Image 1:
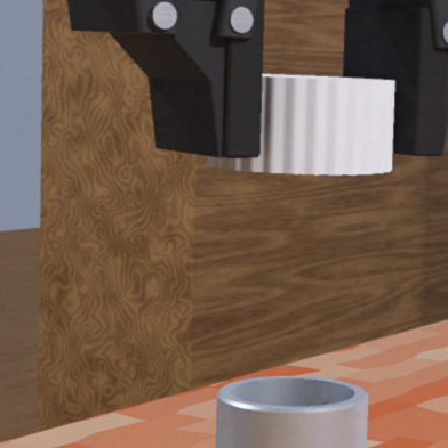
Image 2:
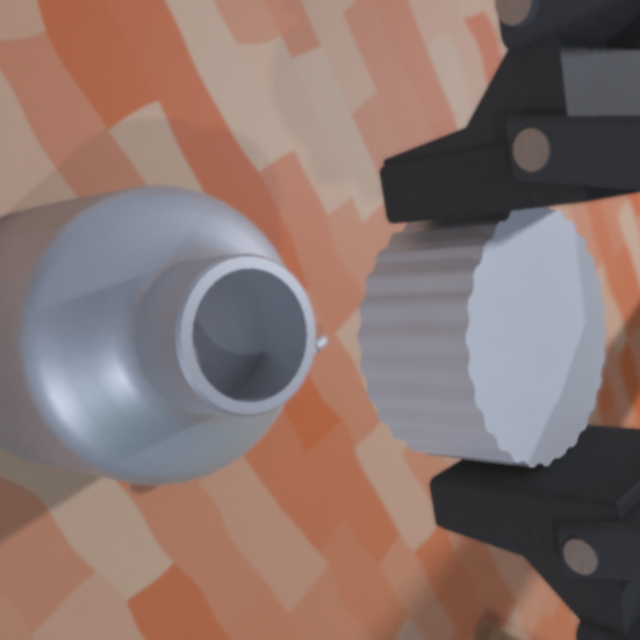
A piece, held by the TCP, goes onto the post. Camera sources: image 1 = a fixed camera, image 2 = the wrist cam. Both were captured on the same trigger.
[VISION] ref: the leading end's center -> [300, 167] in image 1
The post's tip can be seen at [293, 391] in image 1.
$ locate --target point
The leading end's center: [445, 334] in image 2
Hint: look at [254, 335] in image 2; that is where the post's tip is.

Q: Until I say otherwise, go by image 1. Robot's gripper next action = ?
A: It's lined up and straight, so push it straight on.
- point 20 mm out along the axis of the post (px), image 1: [296, 292]
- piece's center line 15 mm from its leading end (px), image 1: [302, 90]
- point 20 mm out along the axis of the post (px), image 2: [329, 335]
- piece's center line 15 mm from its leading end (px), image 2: [529, 335]
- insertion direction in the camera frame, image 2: [-0.83, 0.00, 0.55]
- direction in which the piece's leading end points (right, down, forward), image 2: [-0.83, 0.00, 0.55]
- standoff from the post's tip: 45.0 mm
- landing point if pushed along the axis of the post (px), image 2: [253, 334]
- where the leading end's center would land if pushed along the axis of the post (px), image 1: [293, 391]
